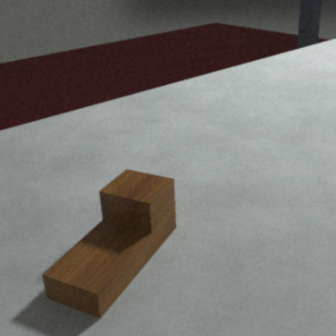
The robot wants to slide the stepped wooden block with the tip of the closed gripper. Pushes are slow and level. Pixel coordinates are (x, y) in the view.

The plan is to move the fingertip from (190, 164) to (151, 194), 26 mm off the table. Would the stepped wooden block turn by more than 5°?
No.
